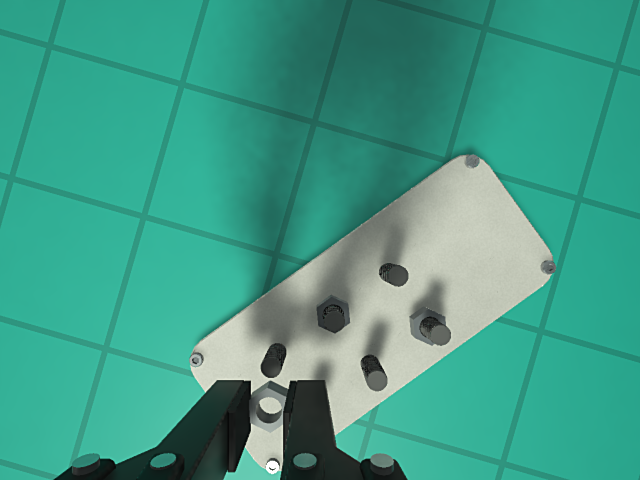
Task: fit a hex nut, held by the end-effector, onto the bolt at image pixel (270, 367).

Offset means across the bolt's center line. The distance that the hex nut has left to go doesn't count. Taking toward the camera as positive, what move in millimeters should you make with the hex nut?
9 mm
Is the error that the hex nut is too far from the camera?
Yes
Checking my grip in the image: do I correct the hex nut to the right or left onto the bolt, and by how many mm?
Left, 4 mm
